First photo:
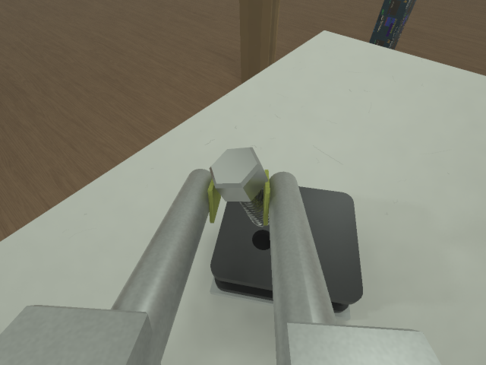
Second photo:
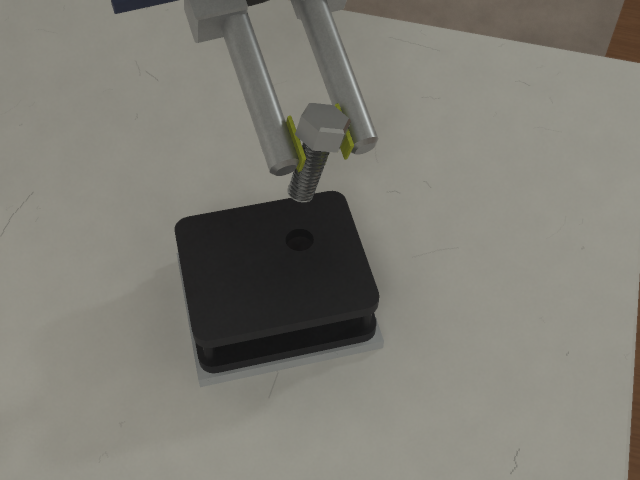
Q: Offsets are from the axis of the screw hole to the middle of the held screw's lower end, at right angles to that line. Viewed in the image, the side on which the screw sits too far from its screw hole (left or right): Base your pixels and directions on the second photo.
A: Right
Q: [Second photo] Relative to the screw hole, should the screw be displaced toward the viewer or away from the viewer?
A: Toward the viewer
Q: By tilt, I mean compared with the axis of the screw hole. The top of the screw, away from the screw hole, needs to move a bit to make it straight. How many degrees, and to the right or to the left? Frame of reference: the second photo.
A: 16° to the left
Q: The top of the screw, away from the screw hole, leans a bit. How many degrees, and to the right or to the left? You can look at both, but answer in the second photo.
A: 16° to the right
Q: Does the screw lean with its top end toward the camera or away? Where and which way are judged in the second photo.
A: away
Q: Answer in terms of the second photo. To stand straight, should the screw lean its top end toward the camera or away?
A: toward
